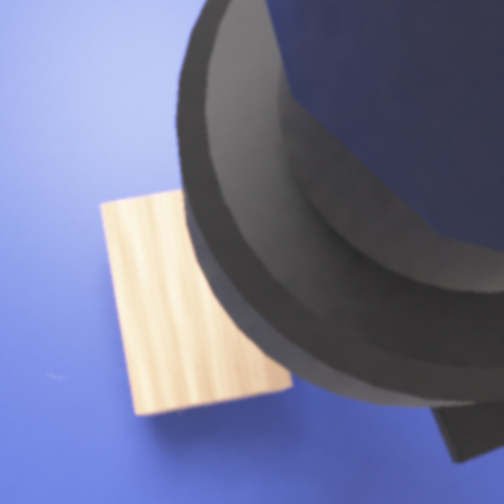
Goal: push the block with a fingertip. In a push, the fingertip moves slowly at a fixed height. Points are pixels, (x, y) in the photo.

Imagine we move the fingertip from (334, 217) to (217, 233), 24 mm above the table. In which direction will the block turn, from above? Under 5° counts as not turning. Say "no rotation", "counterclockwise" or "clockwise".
counterclockwise
